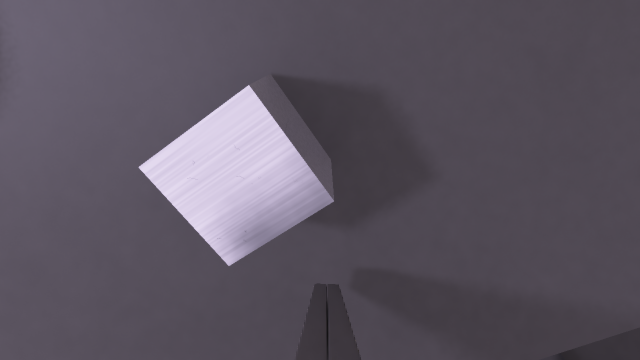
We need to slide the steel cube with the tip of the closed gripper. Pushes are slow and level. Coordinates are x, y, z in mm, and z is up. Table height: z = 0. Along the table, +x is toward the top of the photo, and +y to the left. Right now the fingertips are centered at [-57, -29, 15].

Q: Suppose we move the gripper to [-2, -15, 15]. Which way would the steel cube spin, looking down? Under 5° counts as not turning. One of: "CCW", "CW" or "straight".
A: CCW

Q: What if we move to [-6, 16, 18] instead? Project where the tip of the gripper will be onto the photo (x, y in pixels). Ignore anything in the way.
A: [199, 178]
